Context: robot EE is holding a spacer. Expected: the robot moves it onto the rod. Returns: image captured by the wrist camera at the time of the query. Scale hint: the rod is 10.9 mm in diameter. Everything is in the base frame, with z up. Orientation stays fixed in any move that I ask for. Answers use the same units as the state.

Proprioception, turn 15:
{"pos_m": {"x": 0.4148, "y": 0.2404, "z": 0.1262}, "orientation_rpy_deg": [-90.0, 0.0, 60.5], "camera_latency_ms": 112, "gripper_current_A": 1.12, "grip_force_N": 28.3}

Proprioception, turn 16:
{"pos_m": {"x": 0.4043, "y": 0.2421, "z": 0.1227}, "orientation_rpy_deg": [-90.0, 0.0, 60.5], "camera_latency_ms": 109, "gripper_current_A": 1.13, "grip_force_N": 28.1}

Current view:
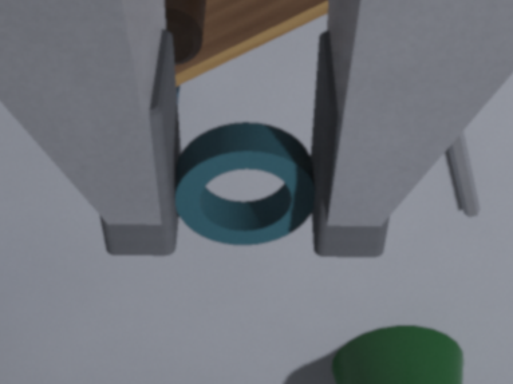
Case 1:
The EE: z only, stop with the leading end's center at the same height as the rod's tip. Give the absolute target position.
{"x": 0.4043, "y": 0.2421, "z": 0.0905}
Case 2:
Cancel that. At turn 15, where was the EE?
{"x": 0.4148, "y": 0.2404, "z": 0.1262}
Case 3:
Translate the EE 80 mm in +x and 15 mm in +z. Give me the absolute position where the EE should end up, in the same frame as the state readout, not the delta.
{"x": 0.4843, "y": 0.2421, "z": 0.1377}
